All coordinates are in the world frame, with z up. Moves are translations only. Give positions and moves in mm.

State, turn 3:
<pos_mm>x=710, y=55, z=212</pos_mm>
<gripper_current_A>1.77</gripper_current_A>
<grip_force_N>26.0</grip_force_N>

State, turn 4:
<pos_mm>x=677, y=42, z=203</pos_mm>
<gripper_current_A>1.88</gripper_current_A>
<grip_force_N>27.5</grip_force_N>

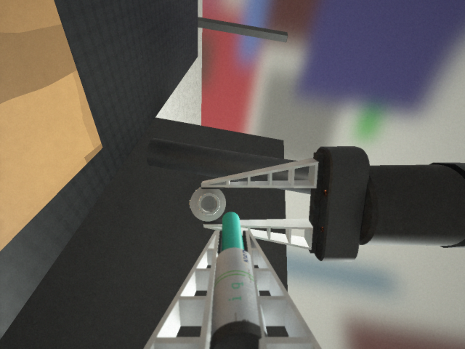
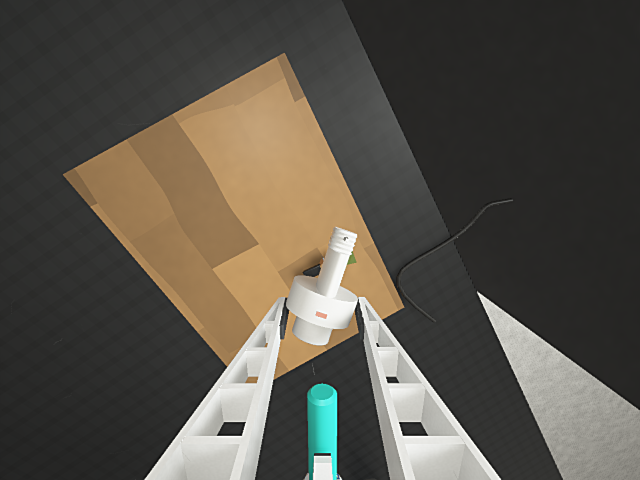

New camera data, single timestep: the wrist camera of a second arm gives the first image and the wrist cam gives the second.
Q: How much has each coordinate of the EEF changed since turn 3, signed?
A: x=-33, y=-13, z=-9

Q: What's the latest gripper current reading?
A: 1.88 A
